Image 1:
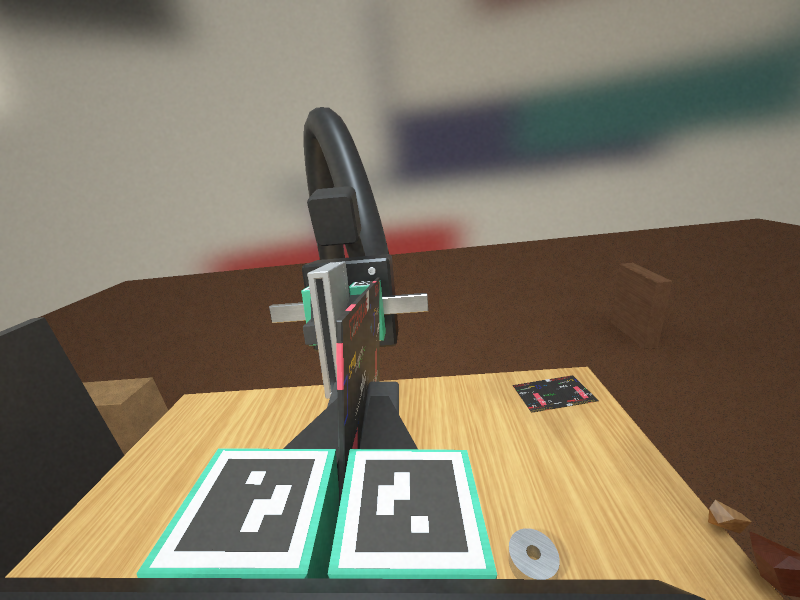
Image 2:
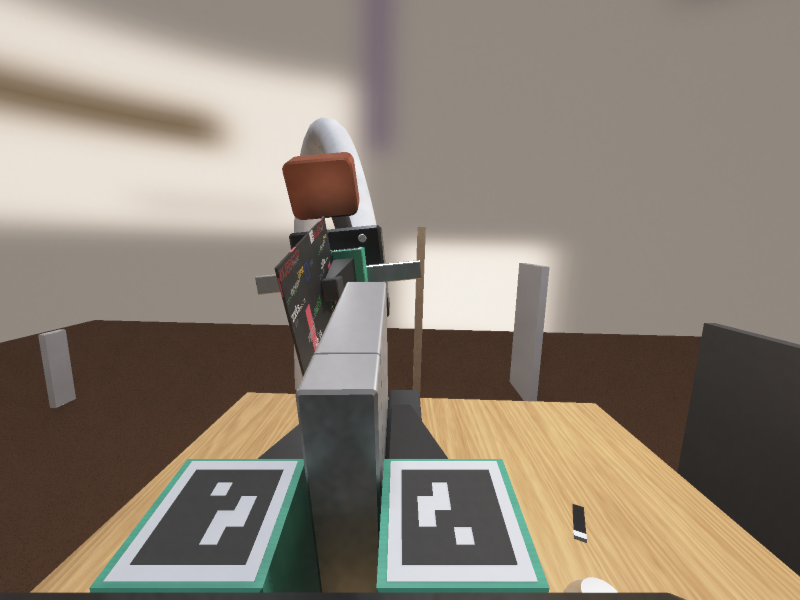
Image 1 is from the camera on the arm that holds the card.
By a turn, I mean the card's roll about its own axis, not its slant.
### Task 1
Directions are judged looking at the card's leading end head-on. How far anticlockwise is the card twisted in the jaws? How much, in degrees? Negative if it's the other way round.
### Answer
0.0

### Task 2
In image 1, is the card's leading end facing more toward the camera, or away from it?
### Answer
Away

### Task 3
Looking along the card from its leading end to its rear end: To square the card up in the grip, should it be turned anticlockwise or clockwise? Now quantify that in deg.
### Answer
0.0°
